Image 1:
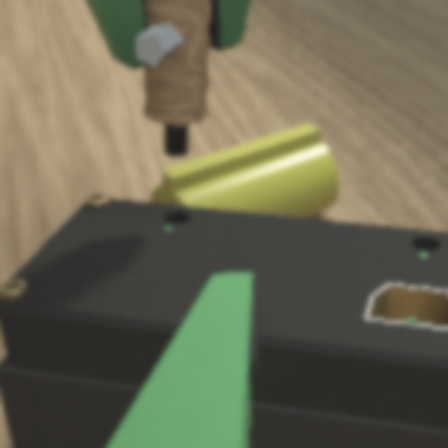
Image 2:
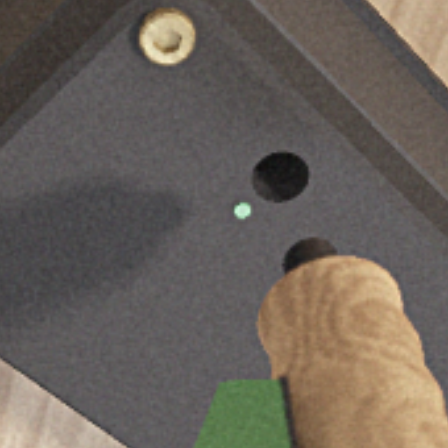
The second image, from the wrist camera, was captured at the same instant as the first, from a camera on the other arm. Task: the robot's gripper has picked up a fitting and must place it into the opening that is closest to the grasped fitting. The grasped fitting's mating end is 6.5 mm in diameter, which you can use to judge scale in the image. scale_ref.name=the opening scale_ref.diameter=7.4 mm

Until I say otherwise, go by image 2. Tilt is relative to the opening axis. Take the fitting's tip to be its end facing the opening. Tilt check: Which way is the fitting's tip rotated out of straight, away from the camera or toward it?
The tip is rotated 3° toward the camera.

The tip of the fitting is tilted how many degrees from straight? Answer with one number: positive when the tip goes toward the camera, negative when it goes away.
+3°

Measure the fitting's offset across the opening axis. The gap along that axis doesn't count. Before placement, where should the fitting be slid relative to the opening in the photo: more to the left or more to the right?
It should be slid more to the left.

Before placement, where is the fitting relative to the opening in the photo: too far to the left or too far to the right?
It's too far to the right.

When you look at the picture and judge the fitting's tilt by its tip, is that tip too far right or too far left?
The tip is too far left.
